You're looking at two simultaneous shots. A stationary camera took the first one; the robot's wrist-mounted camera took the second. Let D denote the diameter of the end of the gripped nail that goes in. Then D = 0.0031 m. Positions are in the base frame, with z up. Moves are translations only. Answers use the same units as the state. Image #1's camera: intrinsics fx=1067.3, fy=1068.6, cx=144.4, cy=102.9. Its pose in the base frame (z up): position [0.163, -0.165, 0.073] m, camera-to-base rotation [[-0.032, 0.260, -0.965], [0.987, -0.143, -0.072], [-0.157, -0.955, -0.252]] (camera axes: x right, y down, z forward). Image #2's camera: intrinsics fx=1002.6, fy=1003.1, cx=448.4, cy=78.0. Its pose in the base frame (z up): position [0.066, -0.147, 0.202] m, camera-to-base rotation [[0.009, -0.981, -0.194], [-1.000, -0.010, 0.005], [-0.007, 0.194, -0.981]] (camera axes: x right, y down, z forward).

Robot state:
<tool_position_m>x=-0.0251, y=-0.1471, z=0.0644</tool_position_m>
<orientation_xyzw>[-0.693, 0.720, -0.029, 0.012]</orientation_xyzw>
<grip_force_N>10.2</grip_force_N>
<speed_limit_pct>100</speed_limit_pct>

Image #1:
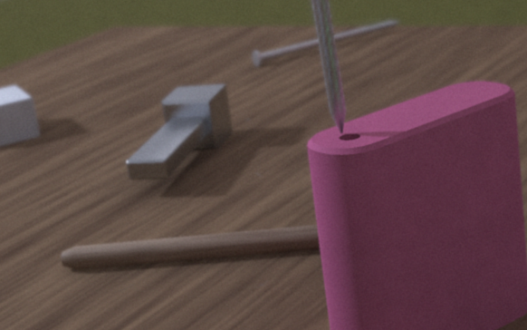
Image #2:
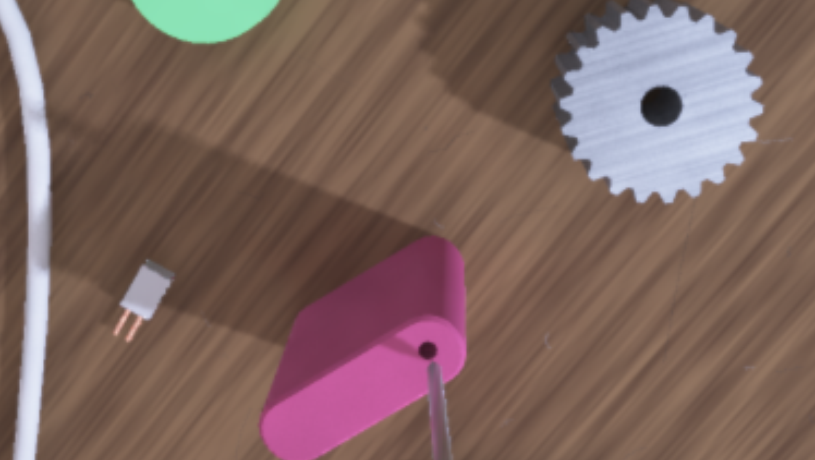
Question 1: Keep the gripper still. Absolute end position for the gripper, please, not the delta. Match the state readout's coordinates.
x=-0.0251, y=-0.1471, z=0.0644
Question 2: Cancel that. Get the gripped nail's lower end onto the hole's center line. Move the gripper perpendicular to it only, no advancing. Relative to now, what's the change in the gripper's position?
x=0.0025, y=0.0011, z=0.0000
